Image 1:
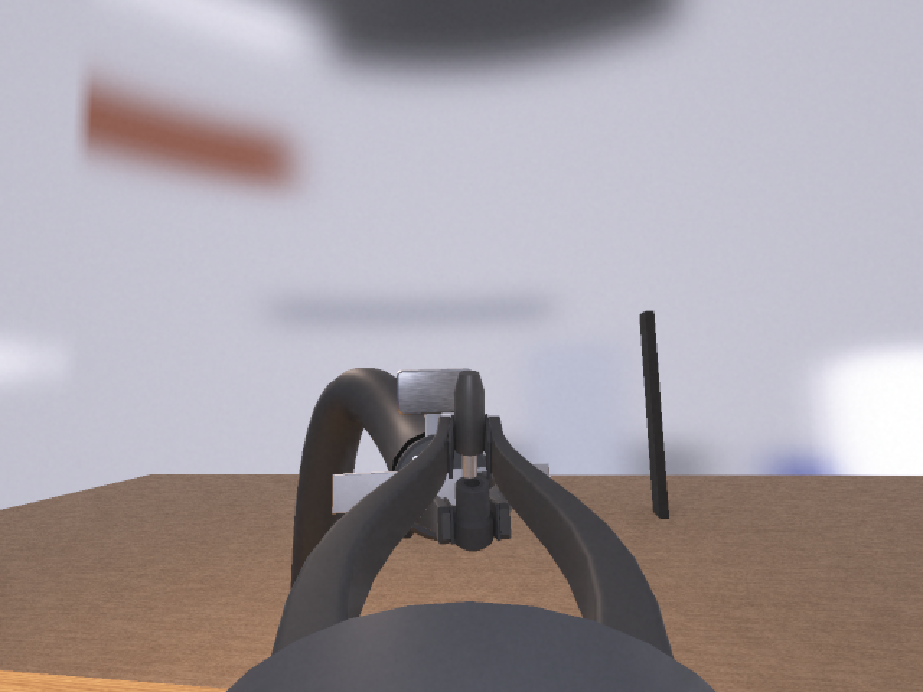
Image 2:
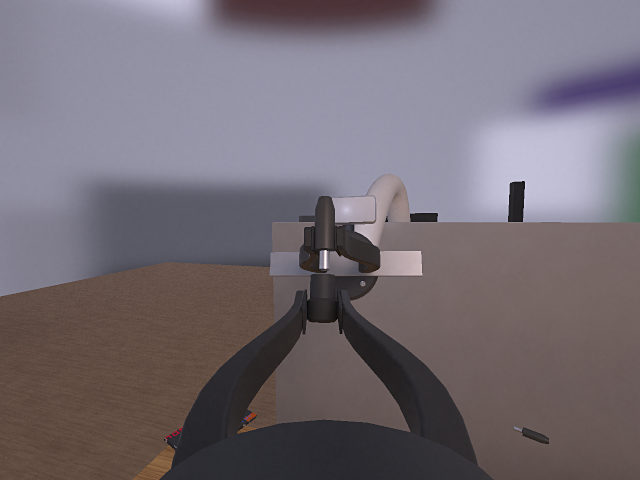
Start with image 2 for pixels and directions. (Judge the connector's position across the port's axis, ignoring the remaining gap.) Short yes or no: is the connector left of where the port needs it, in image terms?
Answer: No

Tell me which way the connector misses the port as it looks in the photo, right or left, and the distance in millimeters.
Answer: Right, 0.9 millimeters
